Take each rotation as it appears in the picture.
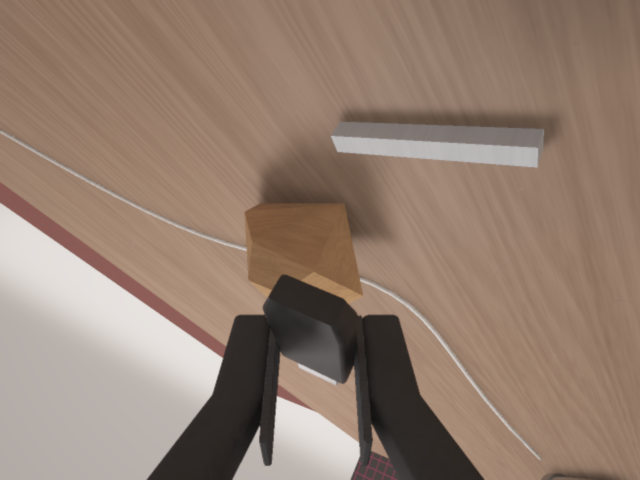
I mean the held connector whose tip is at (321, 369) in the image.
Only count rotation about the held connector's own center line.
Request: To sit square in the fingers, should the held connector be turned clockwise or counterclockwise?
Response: counterclockwise
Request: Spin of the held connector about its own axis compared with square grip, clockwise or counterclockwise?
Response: clockwise
